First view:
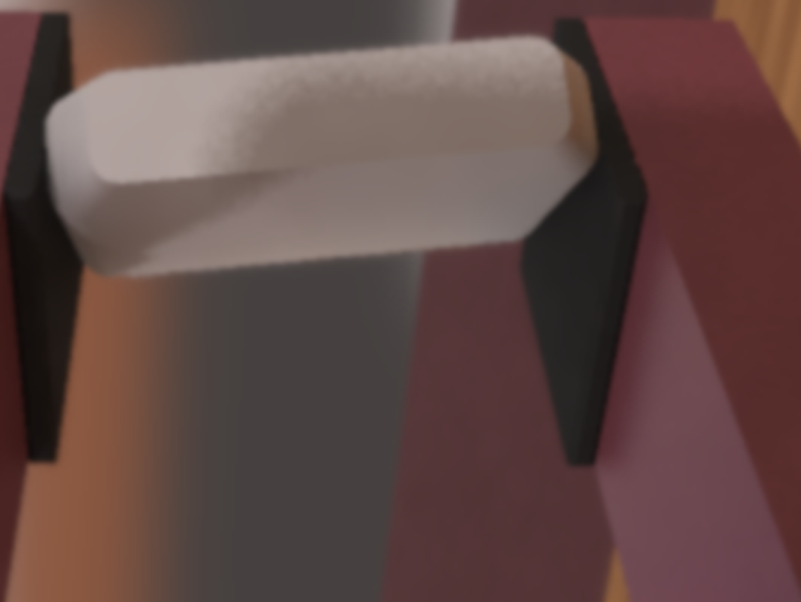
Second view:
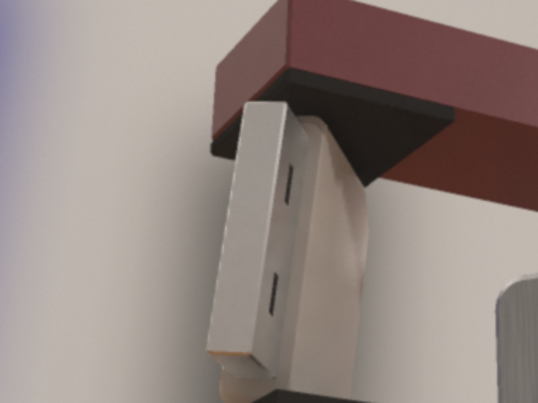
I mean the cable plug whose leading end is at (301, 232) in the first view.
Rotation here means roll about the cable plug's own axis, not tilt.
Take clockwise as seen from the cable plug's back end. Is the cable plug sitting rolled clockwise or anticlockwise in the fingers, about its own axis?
anticlockwise

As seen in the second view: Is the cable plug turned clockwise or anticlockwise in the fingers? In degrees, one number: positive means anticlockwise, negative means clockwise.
-5.7

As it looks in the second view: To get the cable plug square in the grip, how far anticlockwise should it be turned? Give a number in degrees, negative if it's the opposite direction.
5.7

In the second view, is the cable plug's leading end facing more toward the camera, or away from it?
toward
